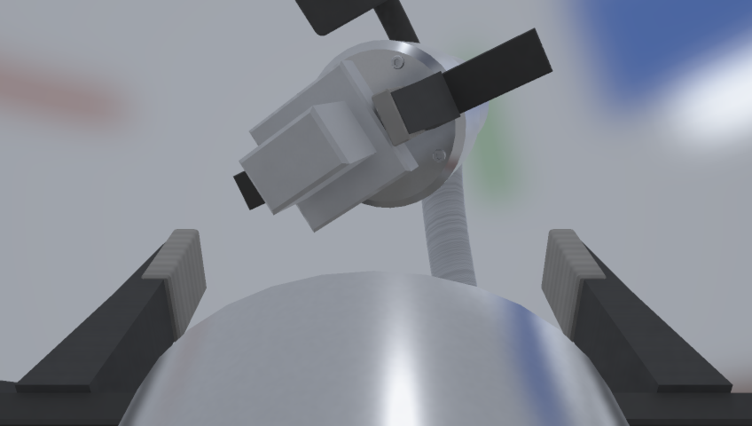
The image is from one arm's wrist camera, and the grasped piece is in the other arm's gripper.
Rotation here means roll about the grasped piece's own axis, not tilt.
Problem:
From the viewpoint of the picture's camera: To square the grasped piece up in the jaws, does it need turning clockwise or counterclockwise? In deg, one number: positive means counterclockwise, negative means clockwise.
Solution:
-9
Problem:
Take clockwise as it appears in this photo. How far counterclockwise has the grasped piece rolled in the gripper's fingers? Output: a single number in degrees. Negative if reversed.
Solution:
9
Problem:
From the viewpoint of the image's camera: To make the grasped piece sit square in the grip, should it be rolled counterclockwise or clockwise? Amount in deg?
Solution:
Clockwise, 9°
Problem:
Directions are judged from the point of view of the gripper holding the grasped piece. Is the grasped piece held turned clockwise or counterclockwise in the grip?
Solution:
Clockwise
